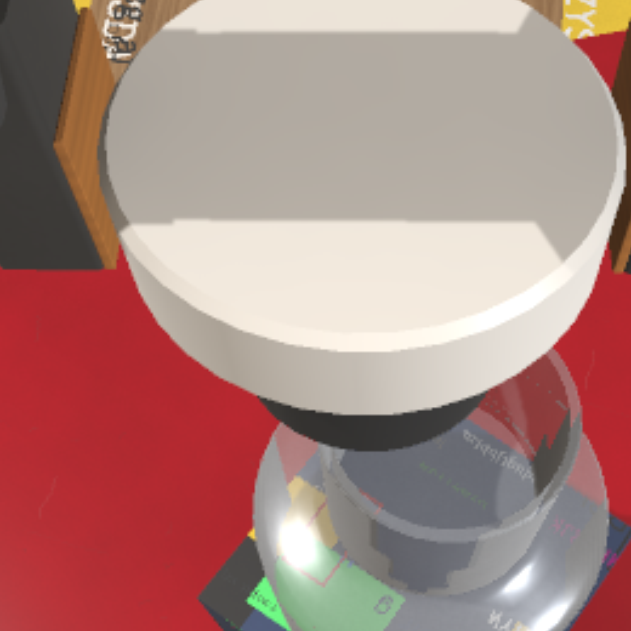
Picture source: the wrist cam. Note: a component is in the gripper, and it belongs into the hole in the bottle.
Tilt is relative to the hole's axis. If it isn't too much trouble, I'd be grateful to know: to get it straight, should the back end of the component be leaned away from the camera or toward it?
Toward

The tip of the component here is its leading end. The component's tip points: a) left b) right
b

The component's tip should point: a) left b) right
a

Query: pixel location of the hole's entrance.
[449, 413]

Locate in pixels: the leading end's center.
[371, 338]

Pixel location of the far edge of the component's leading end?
[383, 237]

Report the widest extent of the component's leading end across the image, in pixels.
260

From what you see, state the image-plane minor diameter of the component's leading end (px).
213

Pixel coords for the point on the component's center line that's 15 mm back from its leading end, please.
[368, 247]

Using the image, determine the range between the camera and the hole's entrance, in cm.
12.5 cm

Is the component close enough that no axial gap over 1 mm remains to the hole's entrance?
no

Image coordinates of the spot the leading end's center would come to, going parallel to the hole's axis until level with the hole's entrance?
[371, 407]

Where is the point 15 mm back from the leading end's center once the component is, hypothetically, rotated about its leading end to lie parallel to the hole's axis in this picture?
[371, 262]

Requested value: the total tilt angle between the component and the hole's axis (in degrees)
7

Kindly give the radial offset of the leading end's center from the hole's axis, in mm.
10.8
